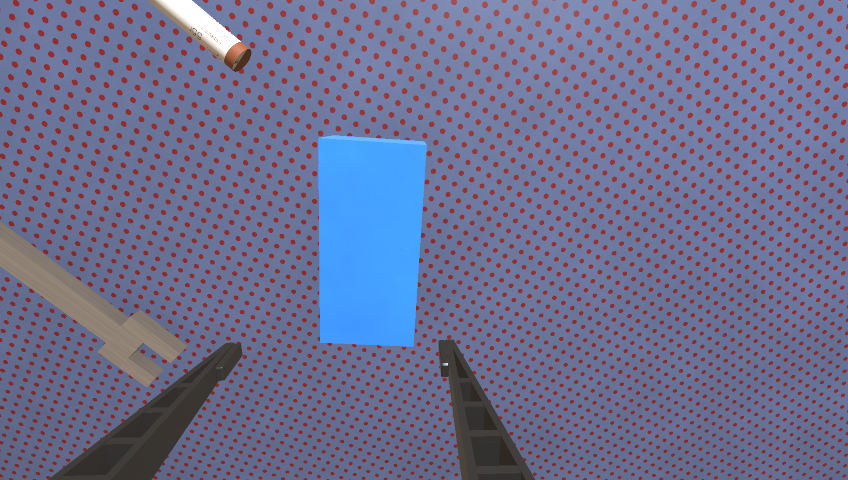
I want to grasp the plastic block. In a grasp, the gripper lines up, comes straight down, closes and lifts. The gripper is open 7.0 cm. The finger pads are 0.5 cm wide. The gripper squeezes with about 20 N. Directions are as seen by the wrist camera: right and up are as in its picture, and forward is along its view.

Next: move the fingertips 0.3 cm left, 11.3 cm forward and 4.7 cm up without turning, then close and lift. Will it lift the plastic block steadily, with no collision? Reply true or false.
true
